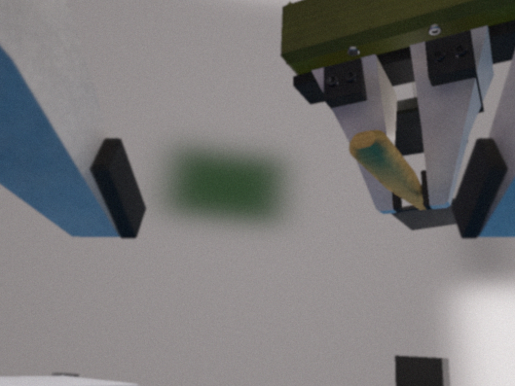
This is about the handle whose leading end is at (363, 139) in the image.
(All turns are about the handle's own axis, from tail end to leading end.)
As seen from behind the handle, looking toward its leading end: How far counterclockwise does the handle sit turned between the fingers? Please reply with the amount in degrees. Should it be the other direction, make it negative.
-3
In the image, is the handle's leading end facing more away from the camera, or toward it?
Toward
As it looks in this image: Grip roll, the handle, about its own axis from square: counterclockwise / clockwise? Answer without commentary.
Counterclockwise
